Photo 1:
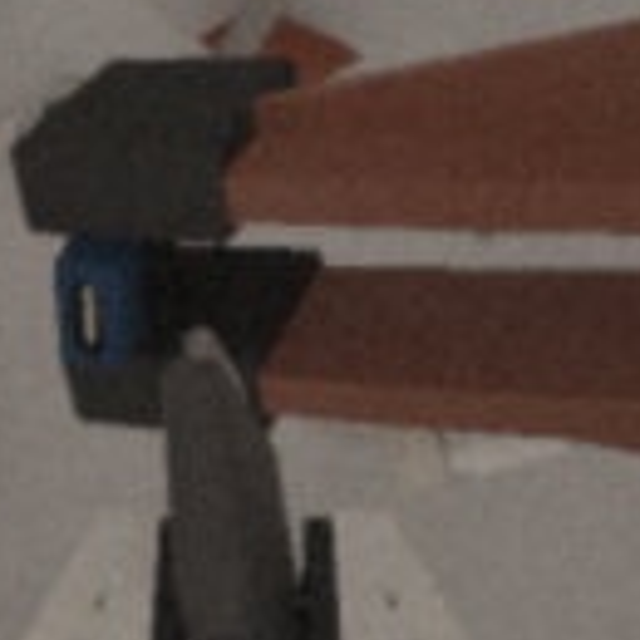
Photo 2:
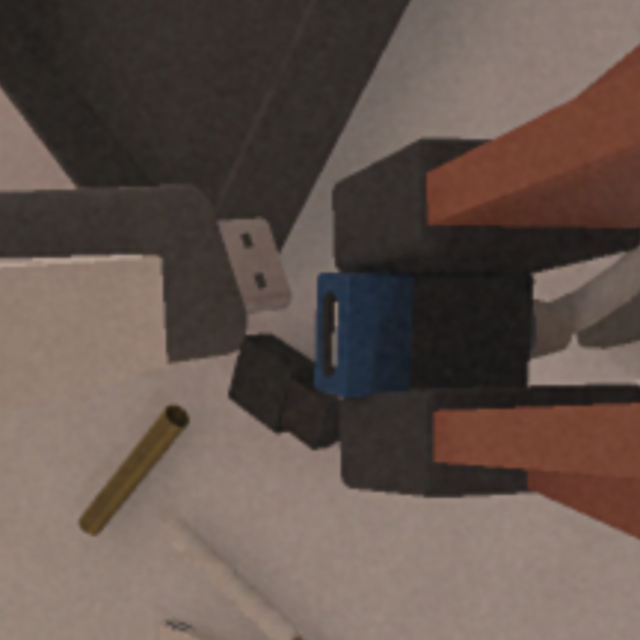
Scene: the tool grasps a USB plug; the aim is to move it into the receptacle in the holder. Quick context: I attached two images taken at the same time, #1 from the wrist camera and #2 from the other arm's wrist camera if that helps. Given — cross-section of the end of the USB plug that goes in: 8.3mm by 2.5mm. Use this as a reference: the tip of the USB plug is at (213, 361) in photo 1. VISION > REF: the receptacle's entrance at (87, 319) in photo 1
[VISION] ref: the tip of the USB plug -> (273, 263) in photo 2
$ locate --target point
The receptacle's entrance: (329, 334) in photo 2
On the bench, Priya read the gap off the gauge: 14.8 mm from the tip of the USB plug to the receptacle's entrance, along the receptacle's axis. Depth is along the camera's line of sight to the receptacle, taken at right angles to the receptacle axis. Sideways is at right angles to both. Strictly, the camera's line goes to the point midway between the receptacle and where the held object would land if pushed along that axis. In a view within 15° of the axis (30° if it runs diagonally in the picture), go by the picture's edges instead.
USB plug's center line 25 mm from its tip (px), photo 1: (239, 585)
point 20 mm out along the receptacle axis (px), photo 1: (19, 443)
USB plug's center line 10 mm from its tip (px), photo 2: (184, 272)
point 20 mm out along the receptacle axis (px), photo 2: (149, 339)
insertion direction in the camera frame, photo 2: [0.89, -0.07, 0.44]
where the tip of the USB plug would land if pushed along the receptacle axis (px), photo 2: (417, 263)
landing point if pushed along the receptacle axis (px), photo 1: (247, 270)
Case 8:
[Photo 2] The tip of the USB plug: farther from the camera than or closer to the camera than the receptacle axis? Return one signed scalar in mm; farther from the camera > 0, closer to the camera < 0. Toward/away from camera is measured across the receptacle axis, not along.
-16.8
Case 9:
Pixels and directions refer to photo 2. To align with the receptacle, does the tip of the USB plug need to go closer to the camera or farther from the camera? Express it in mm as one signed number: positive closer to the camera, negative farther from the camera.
-16.8
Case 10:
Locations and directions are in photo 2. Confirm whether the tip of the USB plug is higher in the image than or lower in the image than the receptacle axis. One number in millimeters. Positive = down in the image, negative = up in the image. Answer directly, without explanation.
-6.7
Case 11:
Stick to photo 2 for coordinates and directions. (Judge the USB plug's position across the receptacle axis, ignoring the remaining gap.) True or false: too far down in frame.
False
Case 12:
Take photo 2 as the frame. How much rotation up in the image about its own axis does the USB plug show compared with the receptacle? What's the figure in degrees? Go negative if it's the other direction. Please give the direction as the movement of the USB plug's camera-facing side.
24.4
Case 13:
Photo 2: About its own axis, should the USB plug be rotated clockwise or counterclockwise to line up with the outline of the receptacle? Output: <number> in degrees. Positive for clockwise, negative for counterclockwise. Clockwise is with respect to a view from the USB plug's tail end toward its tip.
24.4
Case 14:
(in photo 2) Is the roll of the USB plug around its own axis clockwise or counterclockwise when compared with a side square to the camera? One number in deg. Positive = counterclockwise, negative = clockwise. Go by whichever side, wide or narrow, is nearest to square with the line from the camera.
19.0
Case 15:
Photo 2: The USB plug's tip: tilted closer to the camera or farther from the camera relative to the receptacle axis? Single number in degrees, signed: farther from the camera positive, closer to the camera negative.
16.2
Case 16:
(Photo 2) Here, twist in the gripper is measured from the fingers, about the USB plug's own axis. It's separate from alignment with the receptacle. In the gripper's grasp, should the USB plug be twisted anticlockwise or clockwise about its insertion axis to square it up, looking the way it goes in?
Clockwise
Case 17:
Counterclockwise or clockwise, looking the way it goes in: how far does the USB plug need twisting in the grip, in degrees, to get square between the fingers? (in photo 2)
clockwise, 24.2 degrees
